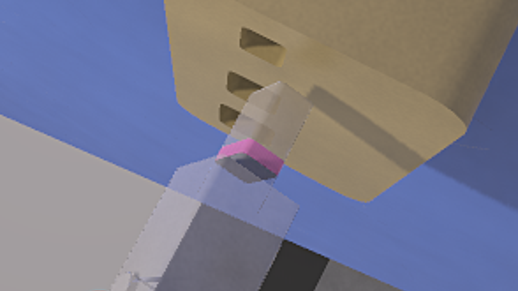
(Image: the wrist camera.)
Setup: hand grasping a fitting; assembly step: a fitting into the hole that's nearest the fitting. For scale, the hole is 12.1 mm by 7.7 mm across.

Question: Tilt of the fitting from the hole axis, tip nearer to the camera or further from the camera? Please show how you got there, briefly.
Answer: If it were straight, the fitting would be seen about 76° from end-on
It's seen about 66° from end-on
Its back end leans 76 - 66 = 10° nearer to the camera, so its tip points further from the camera
=> Further
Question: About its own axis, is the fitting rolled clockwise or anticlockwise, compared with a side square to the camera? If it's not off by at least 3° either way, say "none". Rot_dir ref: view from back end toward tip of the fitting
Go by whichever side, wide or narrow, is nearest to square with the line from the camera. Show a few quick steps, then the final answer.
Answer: Across its tip, its midline runs from [265, 87] to [297, 109]
Square to the camera, that would run from [263, 89] to [300, 107]
So it's rolled about 19° clockwise
=> Clockwise
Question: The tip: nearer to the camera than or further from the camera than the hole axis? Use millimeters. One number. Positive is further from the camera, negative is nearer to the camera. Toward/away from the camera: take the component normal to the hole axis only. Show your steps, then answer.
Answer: Tip at [281, 98], hole at [262, 47]
Gap along the axis ≈ 4.0 mm
Pushed straight in, it lands at [293, 77]
Its miss has a component of 11.9 px further from the camera
Scale that way ≈ 1.66 px/mm
Offset = 11.9 / 1.66 = 7.2 mm
=> +7.2
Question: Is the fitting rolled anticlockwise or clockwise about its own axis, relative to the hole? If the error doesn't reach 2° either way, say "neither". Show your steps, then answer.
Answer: Across its tip, its midline runs from [265, 87] to [297, 109]
Matched to the hole, that would run from [263, 89] to [300, 107]
So it's rolled about 21° clockwise
=> Clockwise
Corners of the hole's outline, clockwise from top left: [241, 25], [287, 48], [281, 68], [238, 47]
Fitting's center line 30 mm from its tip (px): [197, 257]
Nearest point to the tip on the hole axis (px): [250, 69]
